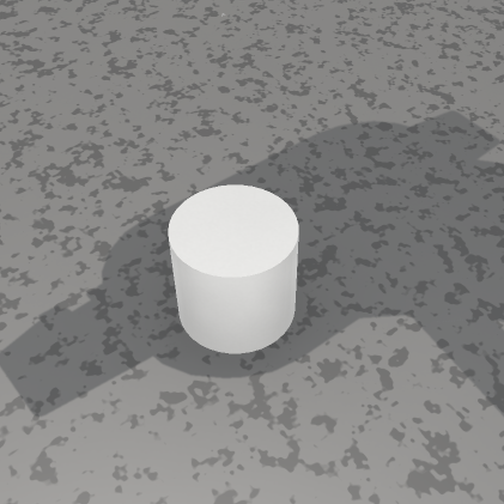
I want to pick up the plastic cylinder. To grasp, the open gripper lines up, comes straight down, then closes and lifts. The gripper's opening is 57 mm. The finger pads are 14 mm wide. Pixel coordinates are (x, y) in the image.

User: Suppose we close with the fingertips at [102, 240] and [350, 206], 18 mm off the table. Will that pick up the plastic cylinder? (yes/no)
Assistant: yes
